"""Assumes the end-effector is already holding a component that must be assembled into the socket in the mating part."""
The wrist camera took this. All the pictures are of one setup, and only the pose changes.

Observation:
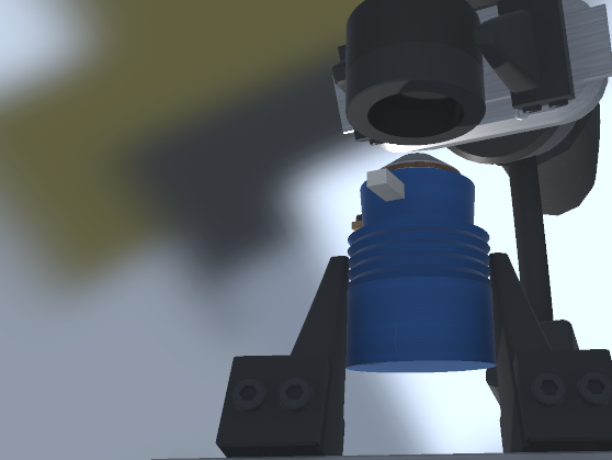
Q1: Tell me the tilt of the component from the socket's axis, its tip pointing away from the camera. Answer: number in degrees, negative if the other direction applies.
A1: 2
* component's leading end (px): (416, 160)
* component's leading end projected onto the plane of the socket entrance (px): (415, 125)

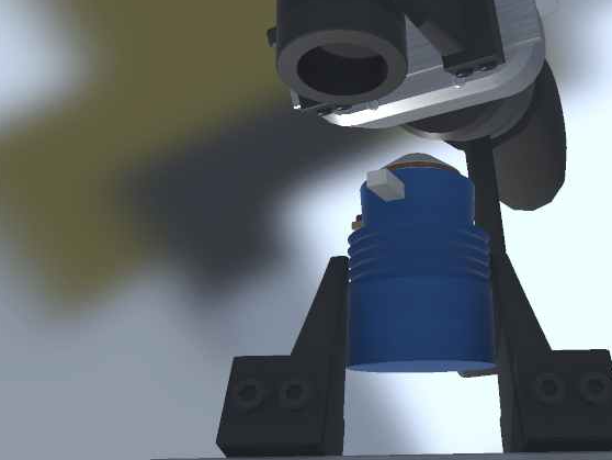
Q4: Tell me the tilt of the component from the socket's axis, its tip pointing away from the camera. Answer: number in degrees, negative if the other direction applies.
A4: 0
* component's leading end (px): (416, 160)
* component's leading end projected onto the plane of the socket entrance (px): (411, 67)

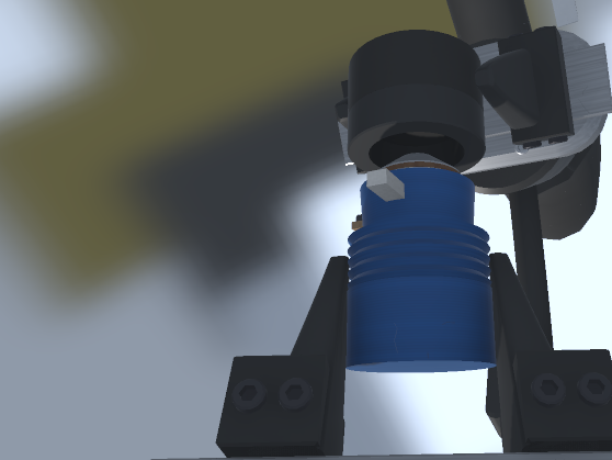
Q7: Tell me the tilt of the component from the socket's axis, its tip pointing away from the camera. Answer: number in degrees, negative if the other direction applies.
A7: 0
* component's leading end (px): (416, 160)
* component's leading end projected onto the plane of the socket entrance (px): (416, 156)

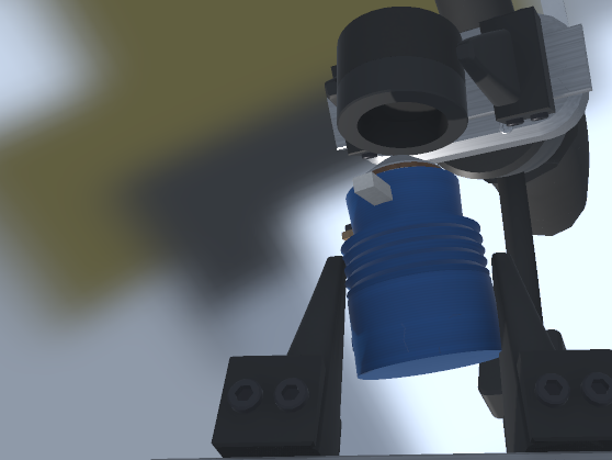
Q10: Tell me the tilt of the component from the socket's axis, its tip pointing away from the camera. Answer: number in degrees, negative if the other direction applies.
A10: 1
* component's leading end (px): (397, 163)
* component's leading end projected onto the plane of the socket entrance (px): (396, 121)

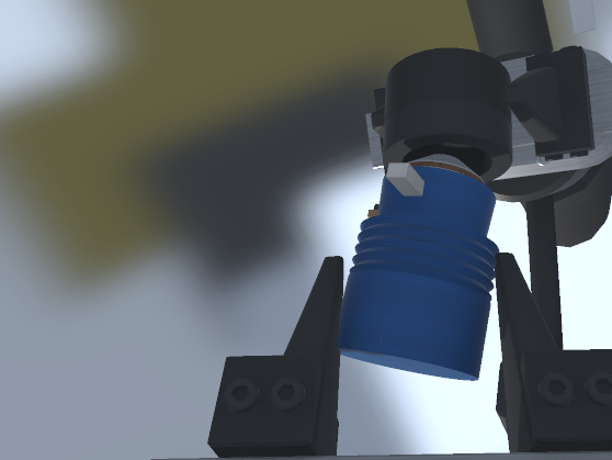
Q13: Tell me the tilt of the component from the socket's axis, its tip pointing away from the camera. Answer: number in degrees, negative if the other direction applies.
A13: 1
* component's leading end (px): (444, 162)
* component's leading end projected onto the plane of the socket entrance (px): (445, 150)

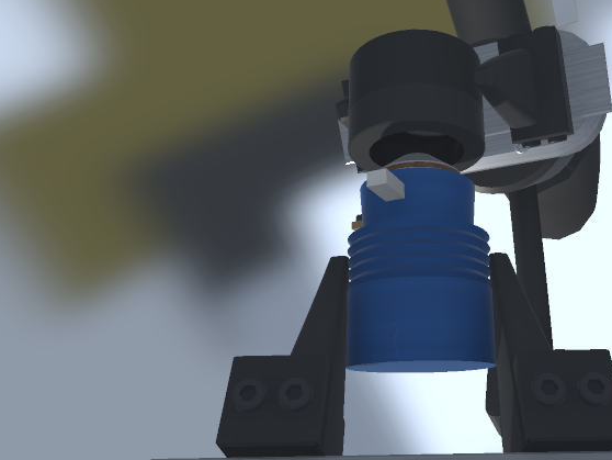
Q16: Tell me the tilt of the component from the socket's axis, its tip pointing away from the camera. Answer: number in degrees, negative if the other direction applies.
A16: 0
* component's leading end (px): (416, 160)
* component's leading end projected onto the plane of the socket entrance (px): (416, 153)

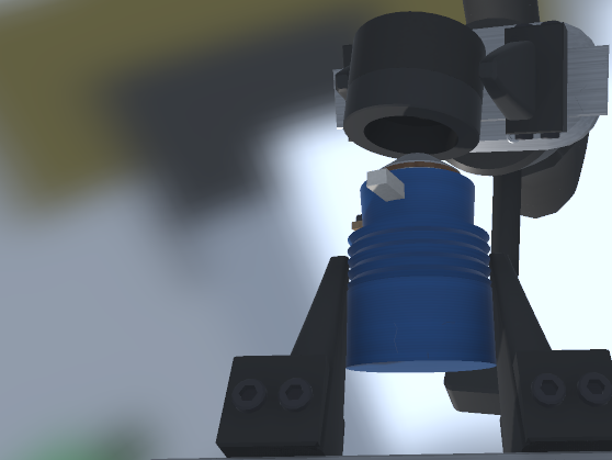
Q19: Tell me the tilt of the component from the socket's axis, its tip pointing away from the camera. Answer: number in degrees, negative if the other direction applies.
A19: 5
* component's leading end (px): (416, 160)
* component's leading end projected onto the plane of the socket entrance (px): (418, 138)

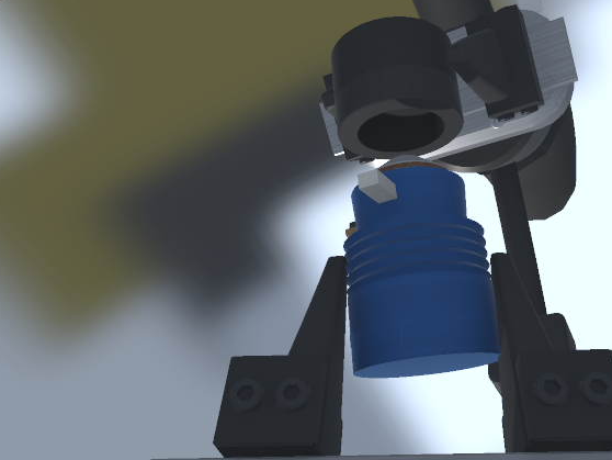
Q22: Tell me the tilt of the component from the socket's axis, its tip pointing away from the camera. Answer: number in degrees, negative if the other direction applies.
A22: 2
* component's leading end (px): (404, 163)
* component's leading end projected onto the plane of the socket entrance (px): (398, 117)
